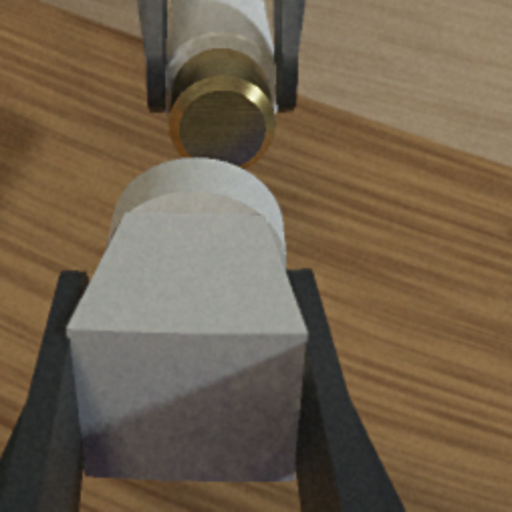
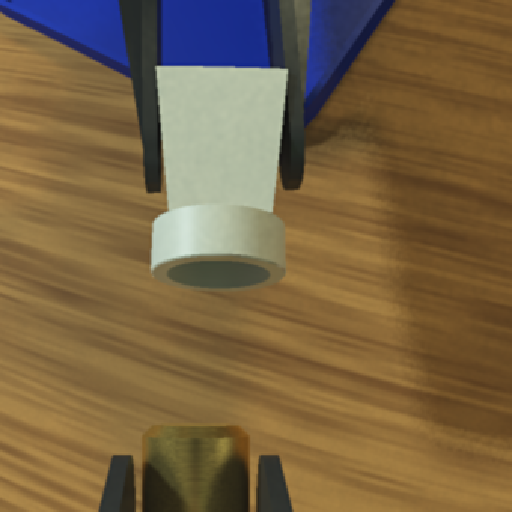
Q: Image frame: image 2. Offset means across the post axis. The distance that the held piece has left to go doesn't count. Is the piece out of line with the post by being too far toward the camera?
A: No

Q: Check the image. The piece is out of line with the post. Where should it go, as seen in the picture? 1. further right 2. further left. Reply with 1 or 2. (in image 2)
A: 2

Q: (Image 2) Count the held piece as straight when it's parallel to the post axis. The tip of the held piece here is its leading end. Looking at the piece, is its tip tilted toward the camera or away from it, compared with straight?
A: toward

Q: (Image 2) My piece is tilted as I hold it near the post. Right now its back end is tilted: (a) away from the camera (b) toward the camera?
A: a
